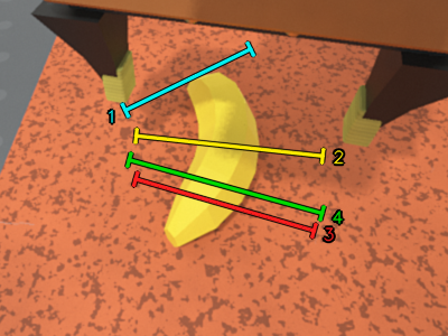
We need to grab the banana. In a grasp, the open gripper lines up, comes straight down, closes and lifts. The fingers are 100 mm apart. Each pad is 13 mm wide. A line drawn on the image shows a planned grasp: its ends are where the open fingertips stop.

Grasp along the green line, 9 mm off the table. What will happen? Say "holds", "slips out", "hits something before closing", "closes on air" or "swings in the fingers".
holds
